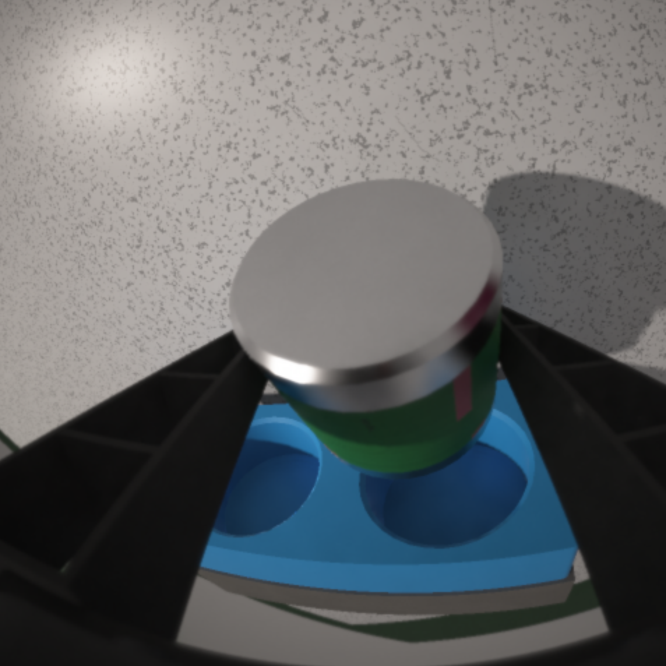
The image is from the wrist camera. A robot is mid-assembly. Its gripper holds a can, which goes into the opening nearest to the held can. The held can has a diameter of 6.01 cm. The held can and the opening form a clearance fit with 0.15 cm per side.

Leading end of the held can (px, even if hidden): (402, 392)
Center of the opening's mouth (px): (444, 467)
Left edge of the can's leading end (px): (321, 415)
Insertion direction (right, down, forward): [0.26, 0.85, 0.46]
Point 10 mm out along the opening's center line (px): (440, 453)
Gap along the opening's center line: 37.9 mm
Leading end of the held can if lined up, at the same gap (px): (425, 403)
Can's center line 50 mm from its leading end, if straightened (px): (356, 258)
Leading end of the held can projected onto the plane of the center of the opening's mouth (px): (424, 456)
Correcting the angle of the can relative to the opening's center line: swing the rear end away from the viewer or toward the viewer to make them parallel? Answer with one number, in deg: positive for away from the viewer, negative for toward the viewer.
+17
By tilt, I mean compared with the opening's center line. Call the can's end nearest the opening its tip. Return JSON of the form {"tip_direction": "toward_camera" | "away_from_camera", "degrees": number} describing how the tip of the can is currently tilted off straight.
{"tip_direction": "away_from_camera", "degrees": 17}
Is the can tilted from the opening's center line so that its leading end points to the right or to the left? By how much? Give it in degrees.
Left, 1°
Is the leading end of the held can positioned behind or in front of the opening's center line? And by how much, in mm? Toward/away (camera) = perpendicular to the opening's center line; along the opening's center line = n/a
Behind, 7.8 mm
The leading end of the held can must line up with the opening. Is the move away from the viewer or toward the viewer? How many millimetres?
Toward, 7.8 mm
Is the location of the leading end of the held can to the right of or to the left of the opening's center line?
Left
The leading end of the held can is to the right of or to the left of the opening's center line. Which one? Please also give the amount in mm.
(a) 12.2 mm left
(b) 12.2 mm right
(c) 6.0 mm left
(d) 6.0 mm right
c
